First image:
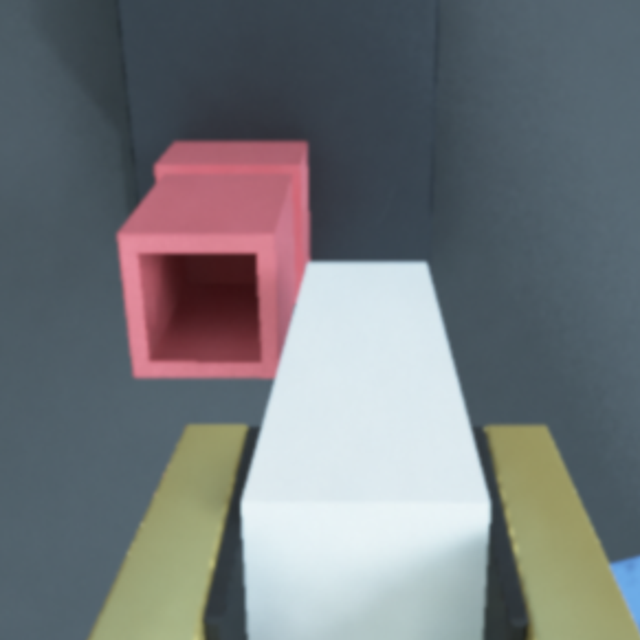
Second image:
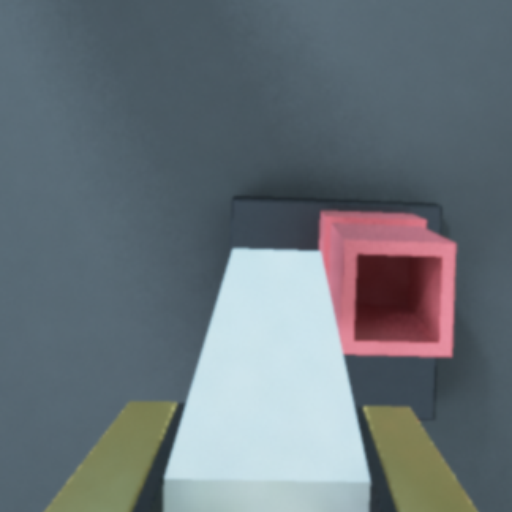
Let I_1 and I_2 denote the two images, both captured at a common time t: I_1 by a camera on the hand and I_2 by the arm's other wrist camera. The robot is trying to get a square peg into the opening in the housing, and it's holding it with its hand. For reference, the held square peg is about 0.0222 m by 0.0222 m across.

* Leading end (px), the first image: (366, 320)
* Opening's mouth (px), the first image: (201, 308)
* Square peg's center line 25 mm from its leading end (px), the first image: (366, 359)
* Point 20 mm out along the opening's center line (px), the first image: (184, 348)
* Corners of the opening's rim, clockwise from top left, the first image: (137, 252), (256, 252), (262, 362), (149, 362)
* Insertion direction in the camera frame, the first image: [0.01, -0.46, 0.89]
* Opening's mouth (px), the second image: (398, 298)
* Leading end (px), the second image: (275, 293)
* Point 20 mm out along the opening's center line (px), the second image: (412, 315)
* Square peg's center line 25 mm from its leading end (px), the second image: (273, 326)
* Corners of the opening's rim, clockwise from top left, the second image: (356, 253), (442, 256), (439, 343), (353, 341)
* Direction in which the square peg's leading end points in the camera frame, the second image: [-0.05, -0.08, 1.00]
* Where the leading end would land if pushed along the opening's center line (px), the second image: (275, 290)
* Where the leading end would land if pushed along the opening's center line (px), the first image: (366, 314)
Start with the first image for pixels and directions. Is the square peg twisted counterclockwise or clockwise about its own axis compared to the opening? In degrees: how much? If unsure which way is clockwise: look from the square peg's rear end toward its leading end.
0°
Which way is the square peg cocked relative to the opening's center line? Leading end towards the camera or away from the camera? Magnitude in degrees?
6° away
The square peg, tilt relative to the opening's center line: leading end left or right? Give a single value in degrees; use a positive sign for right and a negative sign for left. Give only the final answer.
1
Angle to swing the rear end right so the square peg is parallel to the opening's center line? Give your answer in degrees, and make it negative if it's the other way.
1
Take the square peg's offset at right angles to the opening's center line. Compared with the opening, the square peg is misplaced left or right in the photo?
Right
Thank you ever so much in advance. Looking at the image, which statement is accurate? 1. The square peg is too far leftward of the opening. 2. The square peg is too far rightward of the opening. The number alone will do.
2
